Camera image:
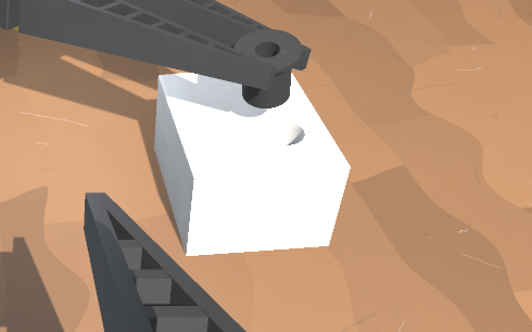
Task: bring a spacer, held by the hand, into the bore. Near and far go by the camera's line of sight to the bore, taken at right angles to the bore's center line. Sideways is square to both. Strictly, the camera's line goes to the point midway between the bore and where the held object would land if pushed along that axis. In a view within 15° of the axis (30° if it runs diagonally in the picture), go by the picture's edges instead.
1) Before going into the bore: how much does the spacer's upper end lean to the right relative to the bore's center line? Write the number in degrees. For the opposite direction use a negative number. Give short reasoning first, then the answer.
Leading end at [265, 92]
20 mm back along its center line: [267, 57]
If it were straight, that would be at [272, 52]
The difference has a component of 4.5 px to the left
At about 2.54 px/mm, that's 4.5 / 2.54 = 1.8 mm
Its upper end leans asin(1.8 / 20) = 5° that way, so its leading end points to the right
Answer: -5
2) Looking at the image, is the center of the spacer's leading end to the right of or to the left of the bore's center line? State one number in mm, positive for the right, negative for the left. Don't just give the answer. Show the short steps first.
Leading end at [265, 92], bore at [280, 131]
Gap along the axis ≈ 16.8 mm
Pushed straight in, it lands at [260, 124]
Its miss has a component of 21.4 px to the left
Scale that way ≈ 2.39 px/mm
Offset = 21.4 / 2.39 = 9.0 mm
Answer: -9.0
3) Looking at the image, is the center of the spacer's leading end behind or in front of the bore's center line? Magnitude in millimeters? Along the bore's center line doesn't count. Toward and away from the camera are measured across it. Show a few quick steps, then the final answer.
Leading end at [265, 92], bore at [280, 131]
Gap along the axis ≈ 16.8 mm
Pushed straight in, it lands at [260, 124]
Its miss has a component of 4.7 px away from the viewer
Scale that way ≈ 1.31 px/mm
Offset = 4.7 / 1.31 = 3.6 mm
Answer: 3.6 mm behind
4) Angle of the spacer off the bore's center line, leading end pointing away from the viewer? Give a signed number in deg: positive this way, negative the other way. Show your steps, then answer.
Leading end at [265, 92]
20 mm back along its center line: [267, 57]
If it were straight, that would be at [272, 52]
The difference has a component of 4.5 px toward the viewer
At about 1.24 px/mm, that's 4.5 / 1.24 = 3.6 mm
Its upper end leans asin(3.6 / 20) = 10° that way, so its leading end points away from the viewer
Answer: 10
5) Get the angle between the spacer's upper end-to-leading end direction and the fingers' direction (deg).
89
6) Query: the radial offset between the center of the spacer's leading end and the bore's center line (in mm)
9.6
